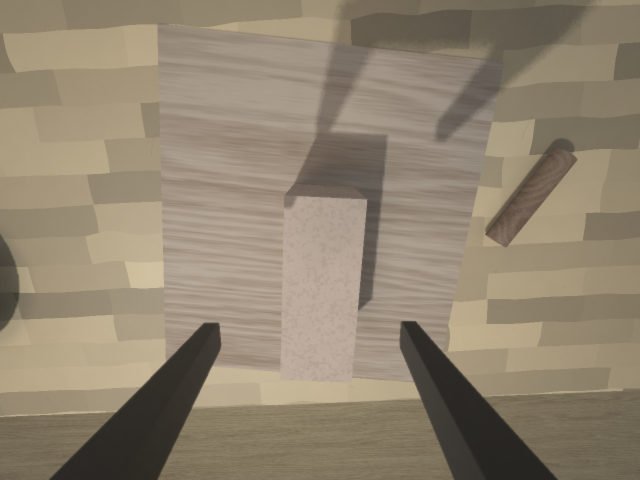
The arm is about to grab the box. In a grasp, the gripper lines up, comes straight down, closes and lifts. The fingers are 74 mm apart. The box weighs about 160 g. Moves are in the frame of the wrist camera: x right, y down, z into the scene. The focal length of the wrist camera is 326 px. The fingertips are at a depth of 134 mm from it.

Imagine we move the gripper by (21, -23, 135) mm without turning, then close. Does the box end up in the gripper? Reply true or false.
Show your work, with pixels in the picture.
Open fingertips: (295, 258) and (384, 258)
Their height above the table: 38 mm
Way in: a finger hits the box at (290, 287).
Answer: false

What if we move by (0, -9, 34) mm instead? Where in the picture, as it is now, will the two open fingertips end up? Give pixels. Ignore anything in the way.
(240, 298) and (383, 297)

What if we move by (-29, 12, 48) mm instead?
(194, 330) and (326, 330)

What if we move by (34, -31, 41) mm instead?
(307, 255) and (445, 254)

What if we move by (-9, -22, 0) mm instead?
(198, 281) and (377, 280)

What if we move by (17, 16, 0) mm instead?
(262, 373) and (442, 372)

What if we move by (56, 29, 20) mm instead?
(352, 382) and (508, 381)

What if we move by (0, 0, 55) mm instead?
(249, 306) and (376, 306)

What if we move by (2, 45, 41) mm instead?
(247, 396) and (384, 395)
